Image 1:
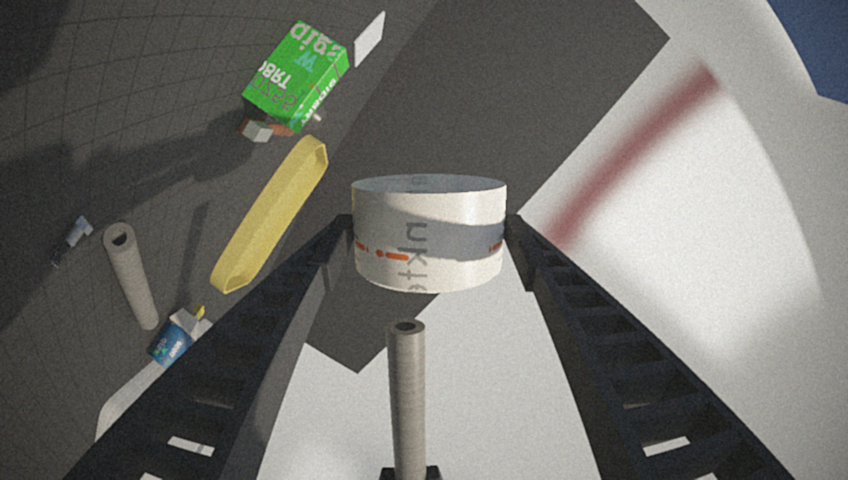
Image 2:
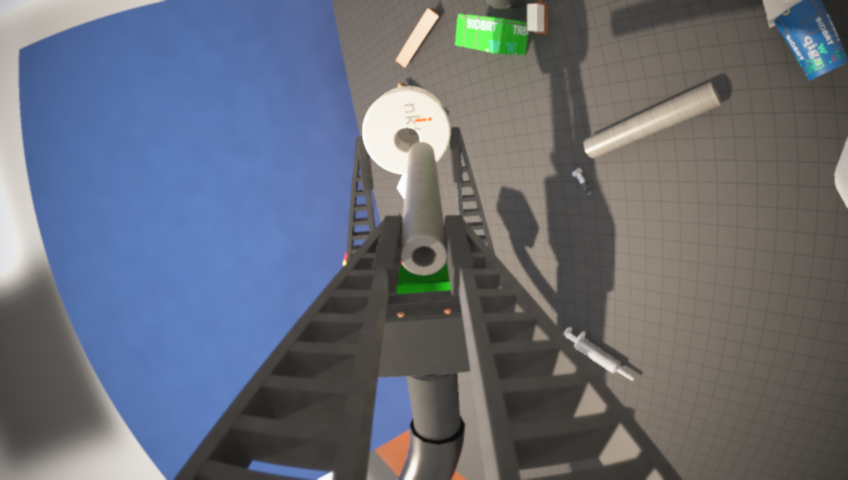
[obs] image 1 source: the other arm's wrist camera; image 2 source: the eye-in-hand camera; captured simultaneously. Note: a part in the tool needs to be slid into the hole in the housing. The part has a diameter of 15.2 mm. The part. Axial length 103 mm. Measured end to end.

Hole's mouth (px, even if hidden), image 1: (428, 268)
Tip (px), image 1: (405, 326)
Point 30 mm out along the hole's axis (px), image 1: (428, 337)
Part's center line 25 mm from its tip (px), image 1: (407, 380)
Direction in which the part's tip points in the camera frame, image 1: [0.00, -0.98, -0.20]
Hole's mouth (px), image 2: (407, 139)
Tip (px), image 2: (421, 154)
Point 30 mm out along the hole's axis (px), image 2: (405, 151)
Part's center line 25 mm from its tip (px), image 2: (421, 169)
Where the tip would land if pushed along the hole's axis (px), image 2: (421, 145)
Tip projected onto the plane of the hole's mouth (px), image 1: (404, 272)
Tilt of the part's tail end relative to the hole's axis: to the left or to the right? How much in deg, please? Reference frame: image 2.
1° right
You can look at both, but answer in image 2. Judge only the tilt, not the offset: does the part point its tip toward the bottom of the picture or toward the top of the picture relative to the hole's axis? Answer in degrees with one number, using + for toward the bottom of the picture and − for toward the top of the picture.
-4
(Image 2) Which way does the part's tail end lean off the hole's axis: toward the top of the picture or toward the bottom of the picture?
Down
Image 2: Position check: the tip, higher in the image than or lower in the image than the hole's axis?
Lower
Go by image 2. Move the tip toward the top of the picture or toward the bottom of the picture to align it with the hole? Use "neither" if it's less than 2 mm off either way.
Up
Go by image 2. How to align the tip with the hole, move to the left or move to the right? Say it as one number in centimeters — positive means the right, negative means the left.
-0.90
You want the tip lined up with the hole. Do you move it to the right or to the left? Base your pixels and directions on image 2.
Left
